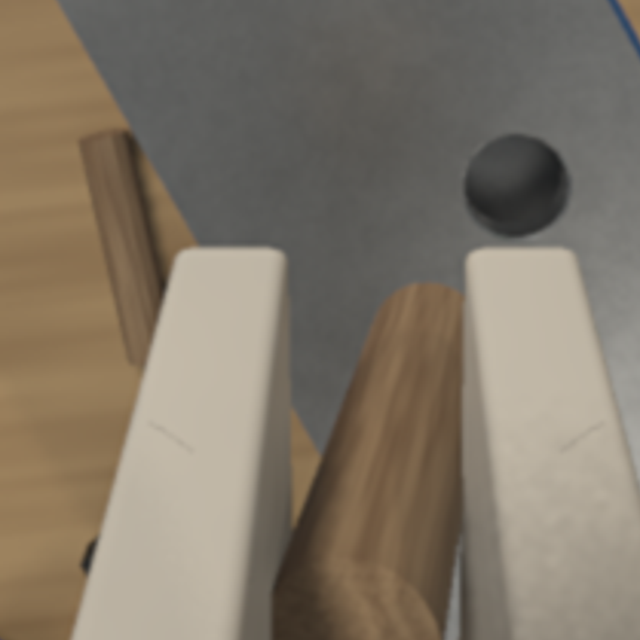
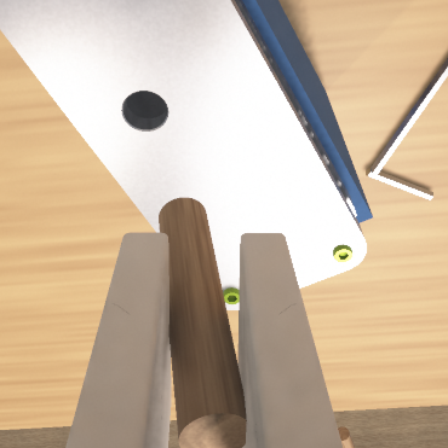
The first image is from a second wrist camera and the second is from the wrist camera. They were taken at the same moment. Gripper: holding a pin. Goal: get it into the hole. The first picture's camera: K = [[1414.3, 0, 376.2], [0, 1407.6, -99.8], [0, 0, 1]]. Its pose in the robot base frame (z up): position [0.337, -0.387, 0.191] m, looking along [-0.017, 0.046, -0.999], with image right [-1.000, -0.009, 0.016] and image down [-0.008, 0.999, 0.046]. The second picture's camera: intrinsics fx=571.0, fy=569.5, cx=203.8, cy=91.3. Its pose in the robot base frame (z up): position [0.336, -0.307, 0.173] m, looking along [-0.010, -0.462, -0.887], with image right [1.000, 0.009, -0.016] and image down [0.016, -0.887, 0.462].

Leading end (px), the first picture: [428, 339]
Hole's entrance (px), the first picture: [516, 186]
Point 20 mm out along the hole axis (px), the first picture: [552, 263]
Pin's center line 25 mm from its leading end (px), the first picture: [370, 565]
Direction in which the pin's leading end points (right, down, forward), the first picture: [0.13, -0.05, 0.99]
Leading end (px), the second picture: [182, 216]
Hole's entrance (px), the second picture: [145, 111]
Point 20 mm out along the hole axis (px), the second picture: [131, 174]
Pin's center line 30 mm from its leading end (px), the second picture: [214, 429]
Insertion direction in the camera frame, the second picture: [0.02, -0.46, 0.89]
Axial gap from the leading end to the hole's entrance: 31 mm
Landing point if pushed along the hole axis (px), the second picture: [191, 107]
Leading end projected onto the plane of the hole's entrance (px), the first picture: [407, 199]

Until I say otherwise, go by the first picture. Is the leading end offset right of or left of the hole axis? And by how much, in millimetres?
Left, 9 mm

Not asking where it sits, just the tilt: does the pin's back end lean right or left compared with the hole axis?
Left

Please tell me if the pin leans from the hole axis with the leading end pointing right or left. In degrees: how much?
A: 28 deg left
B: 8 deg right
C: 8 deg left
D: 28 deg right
B

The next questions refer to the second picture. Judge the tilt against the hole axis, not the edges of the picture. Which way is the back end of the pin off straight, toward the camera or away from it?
Toward the camera, by 2°.

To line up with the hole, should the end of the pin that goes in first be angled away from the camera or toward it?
toward

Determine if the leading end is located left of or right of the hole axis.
Right
